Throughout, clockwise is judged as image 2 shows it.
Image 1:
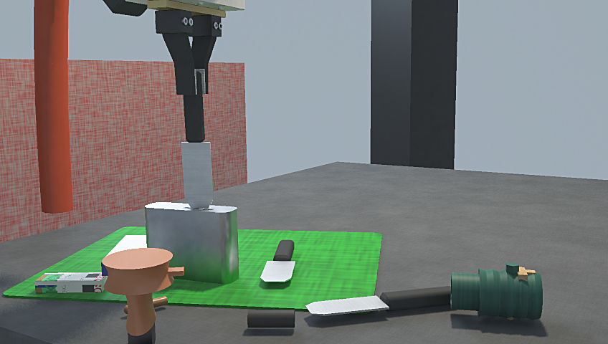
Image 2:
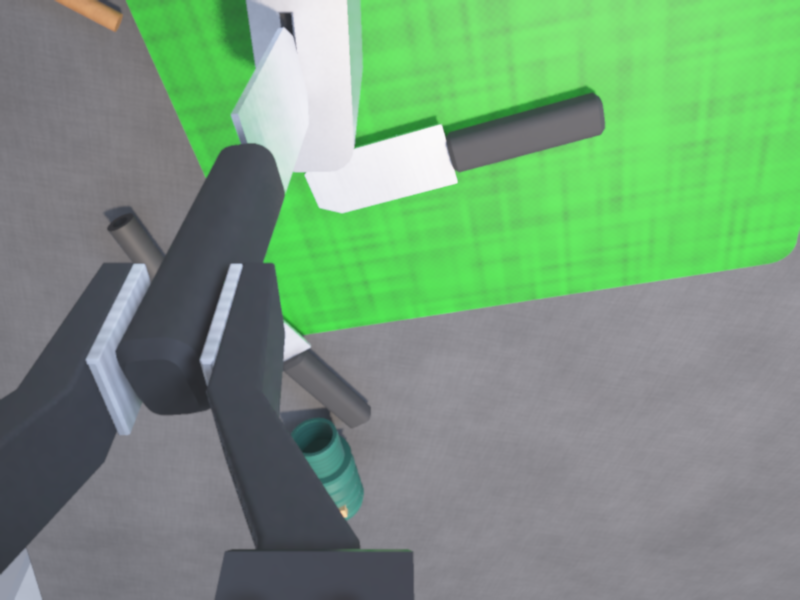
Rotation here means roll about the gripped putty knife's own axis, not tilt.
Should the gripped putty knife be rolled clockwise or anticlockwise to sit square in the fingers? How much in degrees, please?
Clockwise, 9°
